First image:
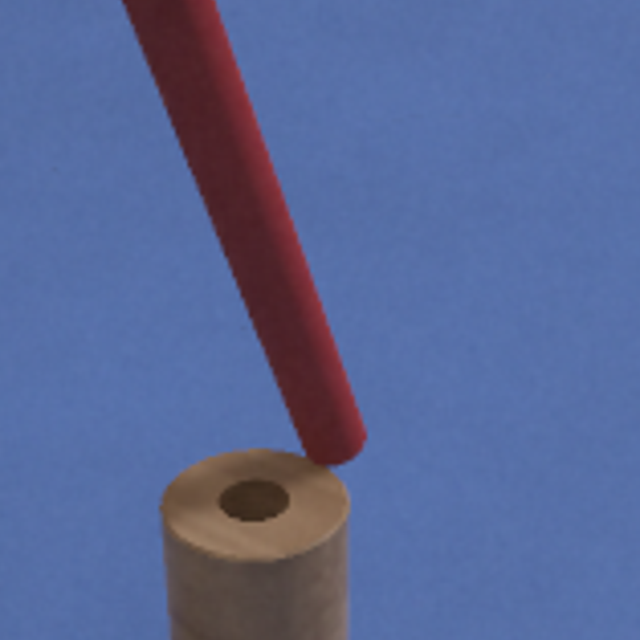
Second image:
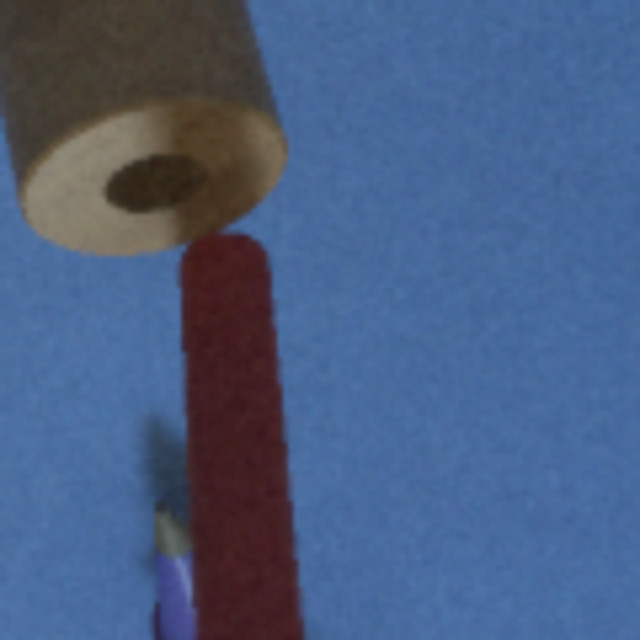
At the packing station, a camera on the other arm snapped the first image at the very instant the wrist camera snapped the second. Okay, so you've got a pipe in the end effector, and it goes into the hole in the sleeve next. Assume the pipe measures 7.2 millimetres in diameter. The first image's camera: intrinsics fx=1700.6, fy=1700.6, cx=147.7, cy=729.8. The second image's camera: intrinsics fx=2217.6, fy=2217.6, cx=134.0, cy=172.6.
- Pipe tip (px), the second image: (224, 266)
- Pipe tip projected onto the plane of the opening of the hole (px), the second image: (220, 250)
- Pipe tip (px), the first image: (334, 440)
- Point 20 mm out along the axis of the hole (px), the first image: (248, 337)
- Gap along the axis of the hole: 1.5 mm

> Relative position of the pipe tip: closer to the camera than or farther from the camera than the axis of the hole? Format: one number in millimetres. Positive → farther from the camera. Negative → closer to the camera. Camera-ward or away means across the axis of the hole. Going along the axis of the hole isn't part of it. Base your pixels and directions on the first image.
8.9
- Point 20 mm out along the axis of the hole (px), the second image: (213, 417)

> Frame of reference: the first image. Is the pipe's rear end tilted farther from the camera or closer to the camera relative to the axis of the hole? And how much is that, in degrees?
Closer, 17°

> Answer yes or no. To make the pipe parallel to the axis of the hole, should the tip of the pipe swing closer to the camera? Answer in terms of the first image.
Yes

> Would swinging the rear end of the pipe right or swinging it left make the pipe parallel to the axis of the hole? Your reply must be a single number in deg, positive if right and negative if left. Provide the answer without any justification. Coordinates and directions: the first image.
14

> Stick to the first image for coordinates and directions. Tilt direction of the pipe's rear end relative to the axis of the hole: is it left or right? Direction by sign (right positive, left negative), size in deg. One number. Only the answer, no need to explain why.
-14
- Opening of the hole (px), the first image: (254, 500)
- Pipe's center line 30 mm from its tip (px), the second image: (243, 547)
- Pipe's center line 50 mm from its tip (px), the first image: (200, 85)

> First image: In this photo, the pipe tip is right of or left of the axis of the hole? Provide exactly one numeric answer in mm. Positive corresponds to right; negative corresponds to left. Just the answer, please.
9.0

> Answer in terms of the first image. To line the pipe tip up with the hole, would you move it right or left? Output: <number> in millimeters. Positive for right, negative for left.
-9.0
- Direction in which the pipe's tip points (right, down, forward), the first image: [0.33, 0.49, 0.81]
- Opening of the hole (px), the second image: (155, 183)
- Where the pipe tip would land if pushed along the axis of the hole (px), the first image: (334, 452)
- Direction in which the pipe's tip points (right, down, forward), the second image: [-0.01, -0.61, 0.79]
